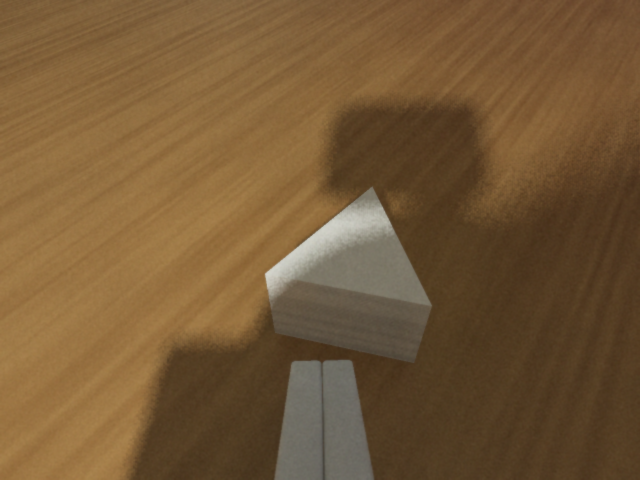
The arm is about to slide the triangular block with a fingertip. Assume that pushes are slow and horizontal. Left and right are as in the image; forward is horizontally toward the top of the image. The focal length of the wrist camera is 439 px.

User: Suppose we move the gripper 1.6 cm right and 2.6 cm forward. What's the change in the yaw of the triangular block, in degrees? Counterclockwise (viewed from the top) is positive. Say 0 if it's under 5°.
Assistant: 23
